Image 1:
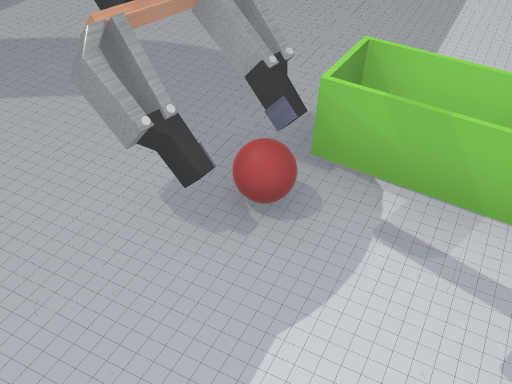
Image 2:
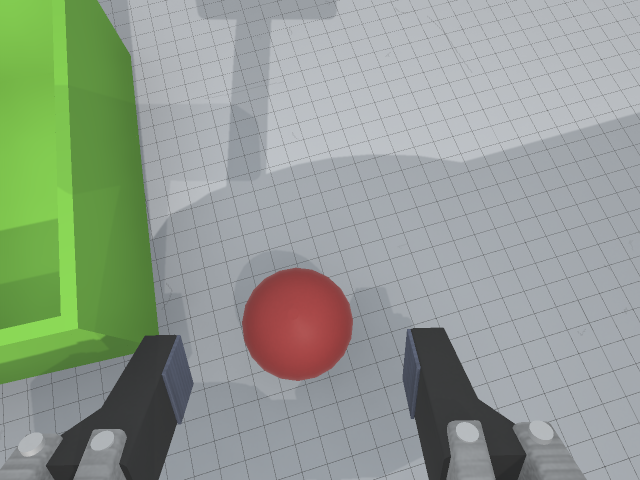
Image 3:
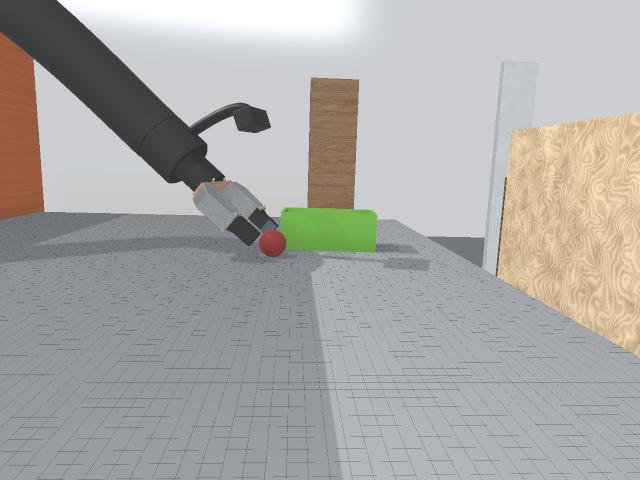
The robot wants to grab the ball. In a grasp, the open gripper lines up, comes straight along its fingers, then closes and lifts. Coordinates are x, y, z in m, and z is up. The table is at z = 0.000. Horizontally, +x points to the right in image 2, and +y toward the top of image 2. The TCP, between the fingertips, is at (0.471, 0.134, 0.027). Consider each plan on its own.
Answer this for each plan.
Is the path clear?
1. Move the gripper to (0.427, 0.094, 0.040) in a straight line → Yes
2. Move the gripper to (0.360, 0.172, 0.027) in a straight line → No
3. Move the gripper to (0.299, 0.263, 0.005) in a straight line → No
